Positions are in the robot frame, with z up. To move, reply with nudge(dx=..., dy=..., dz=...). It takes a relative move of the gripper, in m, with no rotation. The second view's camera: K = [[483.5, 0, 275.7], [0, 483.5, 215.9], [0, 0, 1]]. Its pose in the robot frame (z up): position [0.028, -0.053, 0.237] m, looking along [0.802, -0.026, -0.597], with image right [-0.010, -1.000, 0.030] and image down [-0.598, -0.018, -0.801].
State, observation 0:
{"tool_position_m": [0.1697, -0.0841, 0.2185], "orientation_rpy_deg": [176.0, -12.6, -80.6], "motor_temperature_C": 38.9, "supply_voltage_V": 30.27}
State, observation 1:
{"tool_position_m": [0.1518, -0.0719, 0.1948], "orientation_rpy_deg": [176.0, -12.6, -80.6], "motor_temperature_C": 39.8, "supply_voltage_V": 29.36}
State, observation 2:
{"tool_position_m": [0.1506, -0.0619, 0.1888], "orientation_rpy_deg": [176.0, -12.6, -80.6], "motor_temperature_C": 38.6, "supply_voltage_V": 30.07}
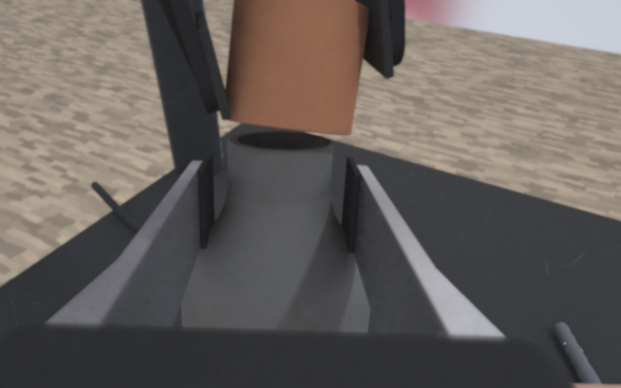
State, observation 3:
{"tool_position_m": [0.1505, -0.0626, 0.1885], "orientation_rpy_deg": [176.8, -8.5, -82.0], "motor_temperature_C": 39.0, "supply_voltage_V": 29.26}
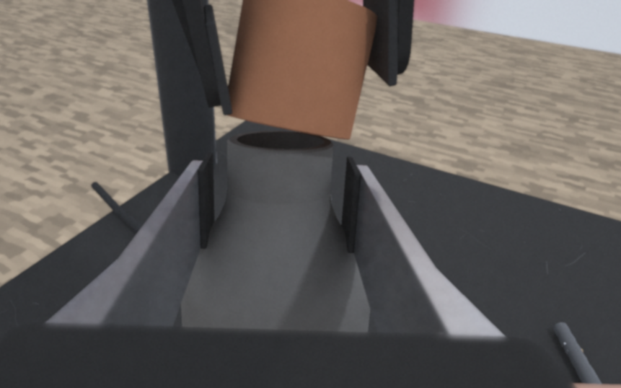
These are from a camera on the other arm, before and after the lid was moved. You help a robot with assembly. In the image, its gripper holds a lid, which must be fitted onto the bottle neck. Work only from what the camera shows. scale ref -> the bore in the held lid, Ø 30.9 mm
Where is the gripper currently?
[0.1505, -0.0626, 0.1885]
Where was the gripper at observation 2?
[0.1506, -0.0619, 0.1888]
